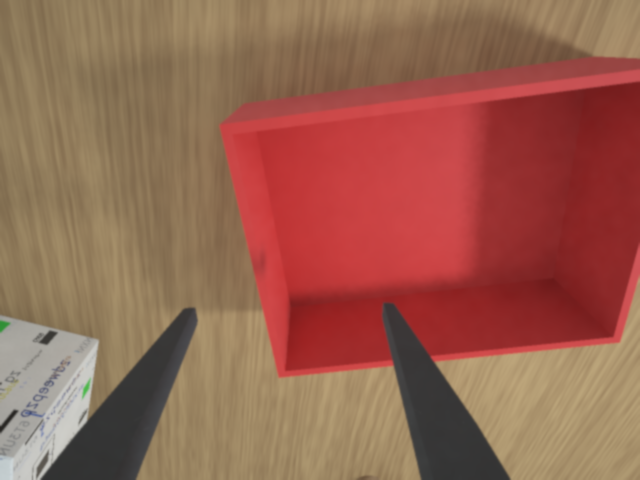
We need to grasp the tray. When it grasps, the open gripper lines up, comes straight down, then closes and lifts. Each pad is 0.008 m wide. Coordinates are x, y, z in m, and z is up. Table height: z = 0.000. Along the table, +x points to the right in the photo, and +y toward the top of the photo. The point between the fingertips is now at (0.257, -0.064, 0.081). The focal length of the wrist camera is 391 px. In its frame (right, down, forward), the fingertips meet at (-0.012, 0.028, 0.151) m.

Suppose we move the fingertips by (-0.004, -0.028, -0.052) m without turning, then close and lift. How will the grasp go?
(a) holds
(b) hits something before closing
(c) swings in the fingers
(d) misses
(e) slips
a

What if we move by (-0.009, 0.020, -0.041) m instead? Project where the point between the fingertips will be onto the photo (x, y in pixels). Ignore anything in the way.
(272, 221)

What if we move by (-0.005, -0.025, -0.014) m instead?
(281, 337)

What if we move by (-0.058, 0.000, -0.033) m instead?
(168, 268)

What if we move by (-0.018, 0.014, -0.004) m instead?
(241, 276)

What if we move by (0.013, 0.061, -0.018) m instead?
(321, 142)

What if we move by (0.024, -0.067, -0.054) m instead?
(338, 347)

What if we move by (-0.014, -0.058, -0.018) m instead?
(267, 384)

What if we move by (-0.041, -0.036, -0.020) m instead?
(207, 349)
